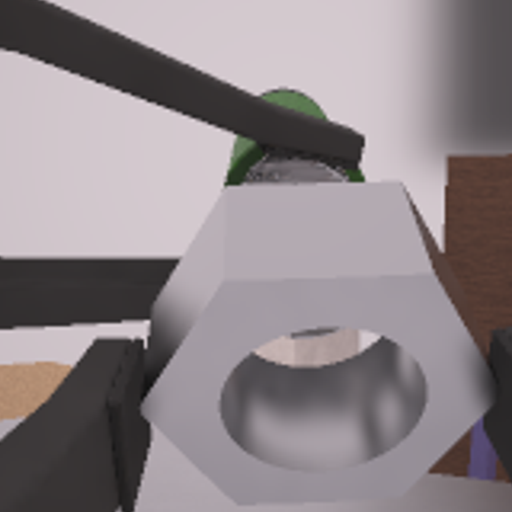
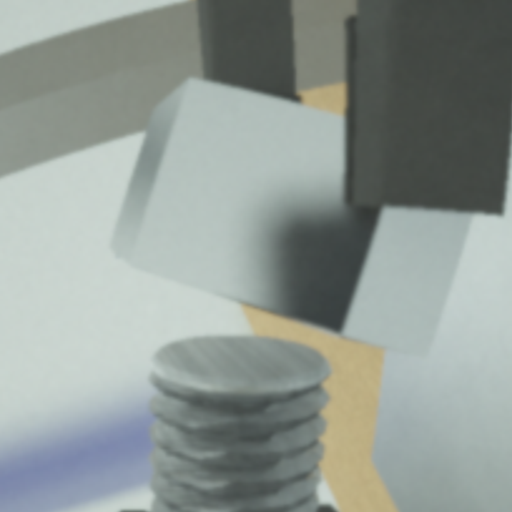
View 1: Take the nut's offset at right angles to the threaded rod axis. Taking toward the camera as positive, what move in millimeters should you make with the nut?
3 mm
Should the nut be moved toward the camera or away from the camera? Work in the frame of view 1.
toward the camera
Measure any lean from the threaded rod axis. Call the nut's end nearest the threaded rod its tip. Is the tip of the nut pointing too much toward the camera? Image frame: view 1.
Yes
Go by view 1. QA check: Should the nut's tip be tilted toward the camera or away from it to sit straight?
The tip should be tilted 18° away from the camera.
